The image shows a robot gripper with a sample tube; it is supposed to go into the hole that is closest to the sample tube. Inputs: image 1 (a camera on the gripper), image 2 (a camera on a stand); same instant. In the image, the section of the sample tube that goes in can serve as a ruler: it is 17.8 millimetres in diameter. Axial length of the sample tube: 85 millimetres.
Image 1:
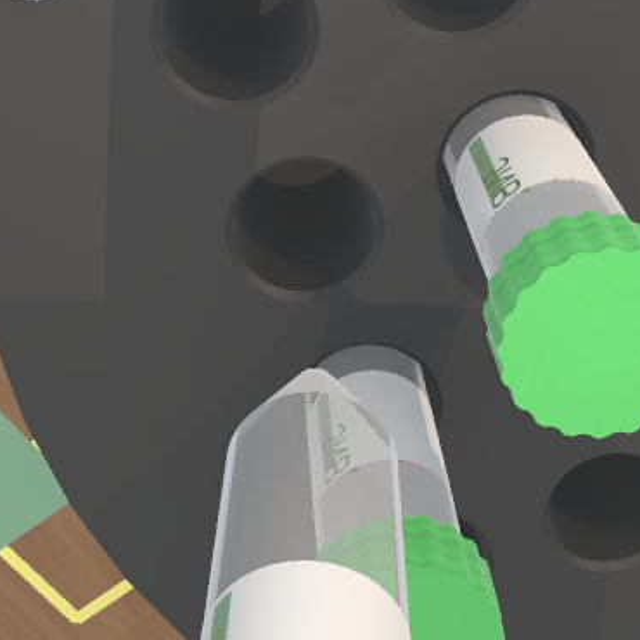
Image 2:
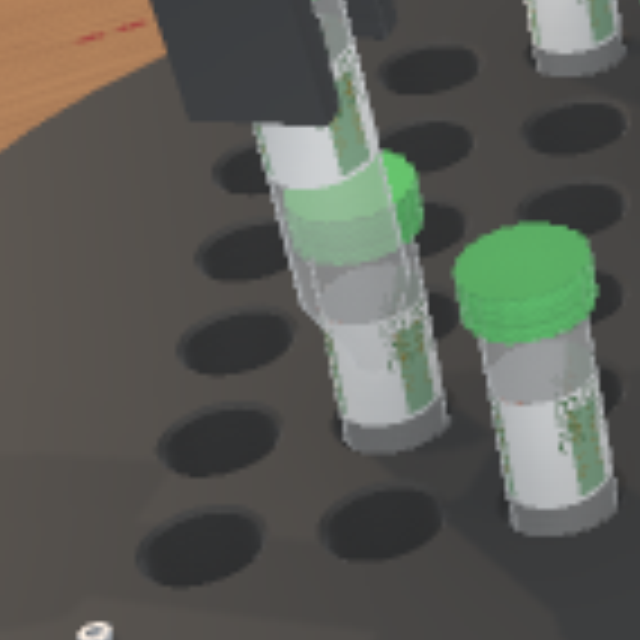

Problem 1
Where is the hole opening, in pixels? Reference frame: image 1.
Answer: x=305, y=230
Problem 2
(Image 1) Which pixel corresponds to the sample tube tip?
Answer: x=315, y=385
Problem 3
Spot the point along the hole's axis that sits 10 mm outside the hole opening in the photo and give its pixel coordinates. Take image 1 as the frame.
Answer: x=308, y=263
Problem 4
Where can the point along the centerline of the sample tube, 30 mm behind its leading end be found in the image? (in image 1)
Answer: x=309, y=554
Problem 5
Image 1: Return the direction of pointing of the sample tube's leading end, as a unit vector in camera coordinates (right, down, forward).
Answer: [0.01, -0.34, 0.94]
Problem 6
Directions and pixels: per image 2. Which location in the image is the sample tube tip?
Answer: x=374, y=363
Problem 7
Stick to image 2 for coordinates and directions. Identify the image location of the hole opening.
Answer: x=383, y=520
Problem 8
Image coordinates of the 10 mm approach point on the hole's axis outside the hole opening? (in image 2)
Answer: x=373, y=472
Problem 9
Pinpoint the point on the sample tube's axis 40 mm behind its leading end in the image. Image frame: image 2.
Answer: x=324, y=166
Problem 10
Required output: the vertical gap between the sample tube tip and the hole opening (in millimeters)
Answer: 32.5 mm
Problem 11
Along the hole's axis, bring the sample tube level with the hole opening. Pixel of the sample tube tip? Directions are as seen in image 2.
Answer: x=405, y=522
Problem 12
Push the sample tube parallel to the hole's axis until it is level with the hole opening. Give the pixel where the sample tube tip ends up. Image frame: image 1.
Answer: x=302, y=257
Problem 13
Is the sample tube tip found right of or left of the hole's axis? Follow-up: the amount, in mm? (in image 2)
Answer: right, 3.5 mm
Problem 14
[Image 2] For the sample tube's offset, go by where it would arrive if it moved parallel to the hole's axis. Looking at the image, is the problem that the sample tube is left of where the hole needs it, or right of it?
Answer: It's right of it.
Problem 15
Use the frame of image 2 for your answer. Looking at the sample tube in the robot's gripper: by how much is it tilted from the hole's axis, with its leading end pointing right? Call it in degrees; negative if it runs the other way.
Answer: 3
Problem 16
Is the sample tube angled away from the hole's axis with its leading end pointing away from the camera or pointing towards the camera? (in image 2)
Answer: away
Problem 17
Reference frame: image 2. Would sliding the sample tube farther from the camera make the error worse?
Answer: No
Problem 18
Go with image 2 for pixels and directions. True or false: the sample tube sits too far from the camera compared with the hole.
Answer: False
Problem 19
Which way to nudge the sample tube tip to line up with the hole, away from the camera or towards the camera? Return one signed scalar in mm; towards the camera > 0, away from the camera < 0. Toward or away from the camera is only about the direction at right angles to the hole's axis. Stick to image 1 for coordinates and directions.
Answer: 4.0
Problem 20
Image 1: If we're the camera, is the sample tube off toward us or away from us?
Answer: away from us
